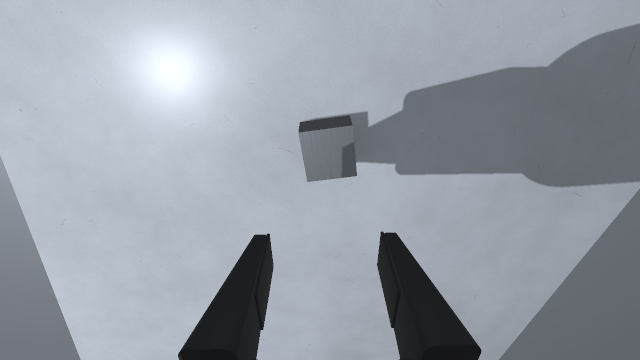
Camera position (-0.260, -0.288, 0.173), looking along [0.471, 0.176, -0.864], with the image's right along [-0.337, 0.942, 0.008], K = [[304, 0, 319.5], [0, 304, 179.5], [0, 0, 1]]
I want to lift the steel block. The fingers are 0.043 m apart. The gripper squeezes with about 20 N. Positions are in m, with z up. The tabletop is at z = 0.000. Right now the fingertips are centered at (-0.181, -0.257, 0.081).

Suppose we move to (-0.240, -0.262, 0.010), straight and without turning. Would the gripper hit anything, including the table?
No

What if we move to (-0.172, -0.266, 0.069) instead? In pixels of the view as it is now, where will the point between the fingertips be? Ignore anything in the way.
(298, 239)

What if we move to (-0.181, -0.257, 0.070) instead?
(324, 231)

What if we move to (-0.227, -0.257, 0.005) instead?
(351, 92)

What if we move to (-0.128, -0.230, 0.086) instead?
(340, 346)
